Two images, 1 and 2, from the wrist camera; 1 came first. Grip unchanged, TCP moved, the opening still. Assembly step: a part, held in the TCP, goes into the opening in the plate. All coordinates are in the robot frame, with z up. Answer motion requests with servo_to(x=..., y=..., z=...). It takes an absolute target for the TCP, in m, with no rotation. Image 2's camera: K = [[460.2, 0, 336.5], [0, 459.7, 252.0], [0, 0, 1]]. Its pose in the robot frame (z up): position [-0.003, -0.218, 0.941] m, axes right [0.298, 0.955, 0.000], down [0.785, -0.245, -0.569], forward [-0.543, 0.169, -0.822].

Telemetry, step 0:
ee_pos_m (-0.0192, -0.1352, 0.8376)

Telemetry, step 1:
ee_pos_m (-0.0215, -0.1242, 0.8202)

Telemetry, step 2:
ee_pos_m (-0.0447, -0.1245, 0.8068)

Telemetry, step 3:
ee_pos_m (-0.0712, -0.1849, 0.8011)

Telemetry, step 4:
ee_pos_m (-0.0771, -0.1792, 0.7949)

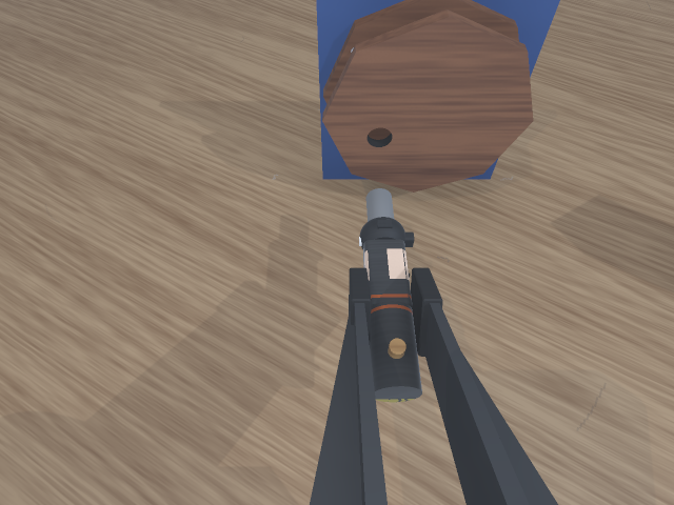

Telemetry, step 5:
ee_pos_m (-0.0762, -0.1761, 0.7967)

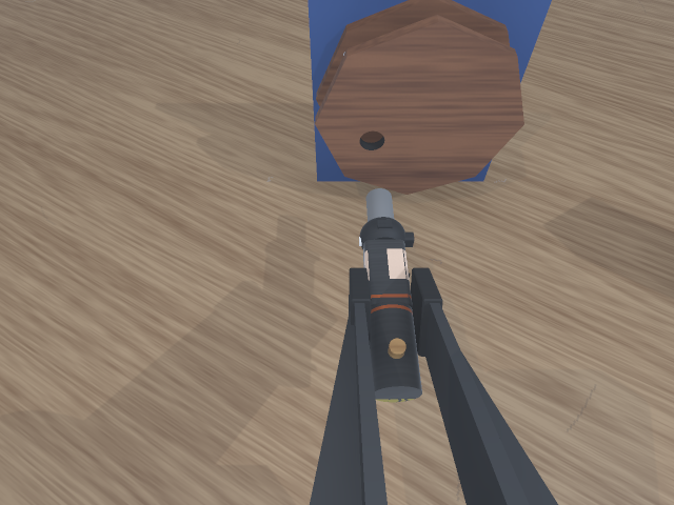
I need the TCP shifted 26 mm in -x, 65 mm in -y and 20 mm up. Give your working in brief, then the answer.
Now at (-0.0762, -0.1761, 0.7967)
Move by (-0.0260, -0.0650, 0.0200)
x: -0.0762 - 0.0260 = -0.1022
y: -0.1761 - 0.0650 = -0.2411
z: 0.7967 + 0.0200 = 0.8167
Answer: servo_to(x=-0.1022, y=-0.2411, z=0.8167)
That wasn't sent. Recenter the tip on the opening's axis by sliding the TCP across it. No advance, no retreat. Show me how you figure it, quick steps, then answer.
Now at (-0.0762, -0.1761, 0.7967)
Move by (-0.0005, -0.0017, 0.0047)
x: -0.0762 - 0.0005 = -0.0767
y: -0.1761 - 0.0017 = -0.1778
z: 0.7967 + 0.0047 = 0.8014
Answer: servo_to(x=-0.0767, y=-0.1778, z=0.8014)
